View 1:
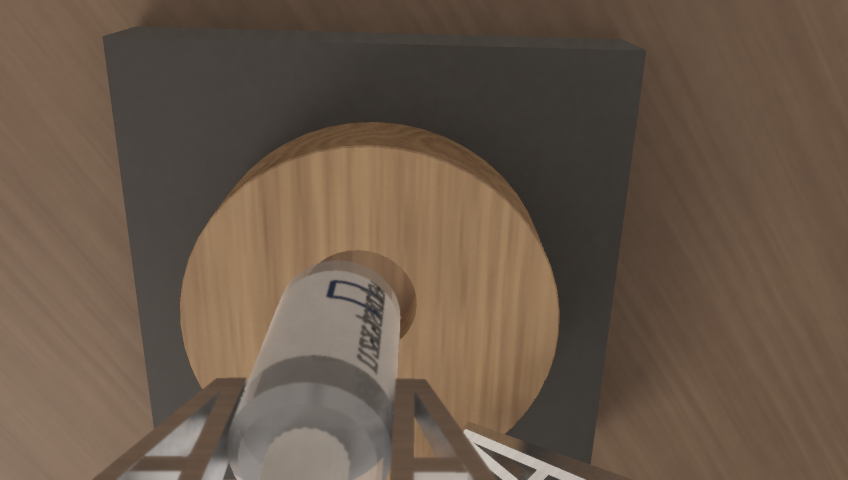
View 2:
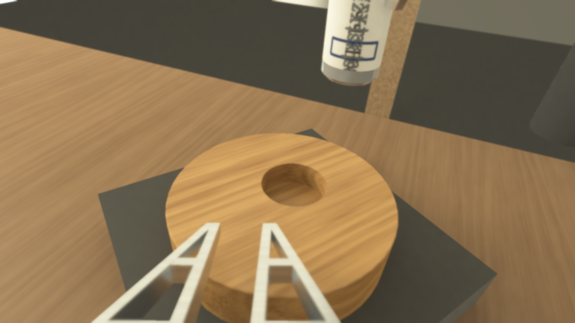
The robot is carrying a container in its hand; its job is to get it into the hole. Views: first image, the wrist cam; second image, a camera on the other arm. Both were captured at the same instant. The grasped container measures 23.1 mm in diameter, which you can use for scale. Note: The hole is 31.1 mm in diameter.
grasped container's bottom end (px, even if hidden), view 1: (340, 310)
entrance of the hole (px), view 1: (358, 303)
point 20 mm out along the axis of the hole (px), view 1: (352, 341)
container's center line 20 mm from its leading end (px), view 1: (328, 365)
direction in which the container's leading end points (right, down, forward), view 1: [0.00, -0.37, 0.93]
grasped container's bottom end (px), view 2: (348, 76)
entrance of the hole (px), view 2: (294, 183)
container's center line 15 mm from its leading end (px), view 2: (354, 39)
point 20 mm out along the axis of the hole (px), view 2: (297, 148)
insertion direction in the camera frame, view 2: [-0.05, 0.80, 0.60]
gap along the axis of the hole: 4.9 cm
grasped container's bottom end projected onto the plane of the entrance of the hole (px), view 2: (332, 168)
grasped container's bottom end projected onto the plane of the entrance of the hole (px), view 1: (359, 222)

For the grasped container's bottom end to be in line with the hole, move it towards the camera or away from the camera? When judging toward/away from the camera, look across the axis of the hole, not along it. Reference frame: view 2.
towards

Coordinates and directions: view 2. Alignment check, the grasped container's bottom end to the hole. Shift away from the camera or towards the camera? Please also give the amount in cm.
1.5 cm towards

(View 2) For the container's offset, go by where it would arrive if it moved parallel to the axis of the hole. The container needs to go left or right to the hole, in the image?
Left

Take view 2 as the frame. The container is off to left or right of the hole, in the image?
Right
